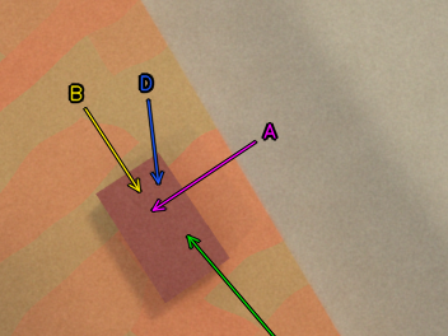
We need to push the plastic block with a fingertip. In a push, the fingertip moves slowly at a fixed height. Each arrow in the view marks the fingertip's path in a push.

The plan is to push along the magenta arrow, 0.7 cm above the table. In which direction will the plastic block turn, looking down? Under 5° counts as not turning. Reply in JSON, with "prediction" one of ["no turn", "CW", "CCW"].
{"prediction": "CCW"}
